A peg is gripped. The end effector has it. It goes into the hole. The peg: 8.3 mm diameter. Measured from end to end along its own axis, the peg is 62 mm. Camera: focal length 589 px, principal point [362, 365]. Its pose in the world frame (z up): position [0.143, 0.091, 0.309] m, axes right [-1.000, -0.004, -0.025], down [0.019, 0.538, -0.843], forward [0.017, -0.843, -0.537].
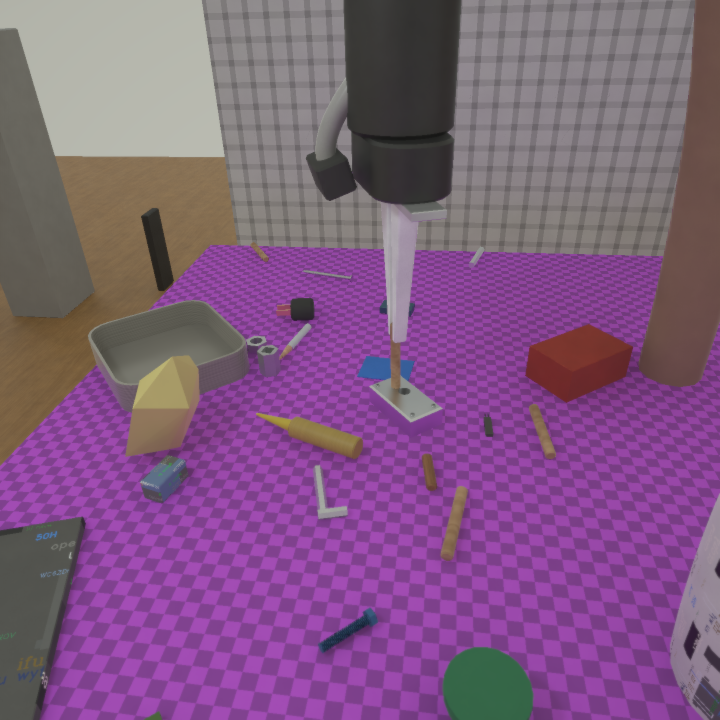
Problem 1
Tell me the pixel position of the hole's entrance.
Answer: [404, 391]
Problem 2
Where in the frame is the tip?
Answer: [395, 386]
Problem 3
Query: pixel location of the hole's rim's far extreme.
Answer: [404, 387]
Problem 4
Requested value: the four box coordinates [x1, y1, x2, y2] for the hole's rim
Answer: [398, 387, 410, 394]
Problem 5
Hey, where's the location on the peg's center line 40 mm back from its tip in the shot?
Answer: [395, 347]
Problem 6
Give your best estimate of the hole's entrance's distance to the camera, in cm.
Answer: 50.7 cm
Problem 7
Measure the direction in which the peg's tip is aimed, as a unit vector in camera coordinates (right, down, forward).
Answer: [0.04, 0.84, 0.54]
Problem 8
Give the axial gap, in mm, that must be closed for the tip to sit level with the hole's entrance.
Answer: 0.2 mm
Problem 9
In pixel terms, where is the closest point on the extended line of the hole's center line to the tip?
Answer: [404, 391]
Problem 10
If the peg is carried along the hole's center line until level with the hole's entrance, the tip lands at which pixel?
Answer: [395, 387]
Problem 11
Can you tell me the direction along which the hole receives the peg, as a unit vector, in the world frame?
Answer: [0.00, 0.00, -1.00]
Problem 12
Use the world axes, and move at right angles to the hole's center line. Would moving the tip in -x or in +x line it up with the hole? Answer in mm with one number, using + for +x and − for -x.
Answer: -7.2
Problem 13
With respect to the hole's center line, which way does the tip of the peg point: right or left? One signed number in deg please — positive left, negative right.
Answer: -1
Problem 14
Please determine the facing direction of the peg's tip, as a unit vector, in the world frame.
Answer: [-0.01, 0.00, -1.00]
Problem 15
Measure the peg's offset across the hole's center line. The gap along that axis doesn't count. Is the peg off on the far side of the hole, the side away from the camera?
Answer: Yes
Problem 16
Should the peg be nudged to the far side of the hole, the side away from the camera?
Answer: No
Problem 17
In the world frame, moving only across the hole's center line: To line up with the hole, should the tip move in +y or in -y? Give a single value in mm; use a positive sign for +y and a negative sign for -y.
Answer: 6.5
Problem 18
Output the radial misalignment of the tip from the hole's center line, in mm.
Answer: 9.7 mm
